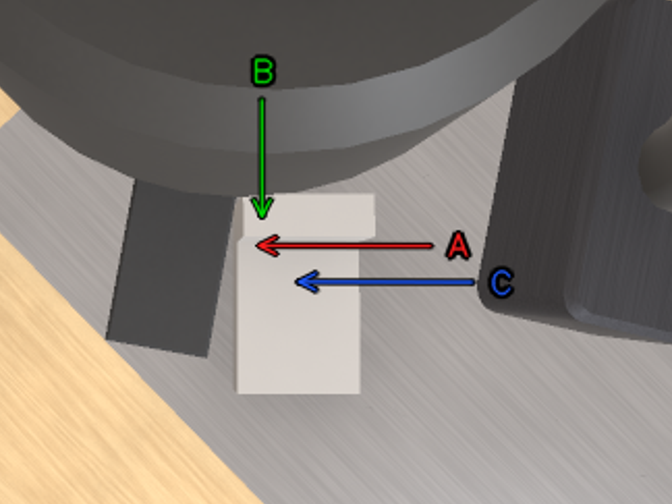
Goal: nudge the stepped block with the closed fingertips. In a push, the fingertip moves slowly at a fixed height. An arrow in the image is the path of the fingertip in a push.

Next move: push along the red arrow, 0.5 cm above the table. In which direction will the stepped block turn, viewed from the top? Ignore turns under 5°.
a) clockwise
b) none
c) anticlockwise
c
